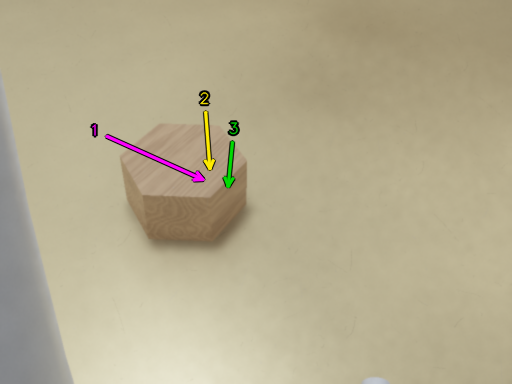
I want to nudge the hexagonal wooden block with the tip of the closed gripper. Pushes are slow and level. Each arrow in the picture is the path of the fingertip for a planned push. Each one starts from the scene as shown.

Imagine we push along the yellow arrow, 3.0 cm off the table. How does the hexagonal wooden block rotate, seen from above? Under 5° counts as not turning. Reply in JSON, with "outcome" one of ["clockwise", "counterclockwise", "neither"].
{"outcome": "clockwise"}

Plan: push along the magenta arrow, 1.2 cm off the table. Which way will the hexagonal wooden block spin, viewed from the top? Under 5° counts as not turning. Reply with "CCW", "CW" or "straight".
CW
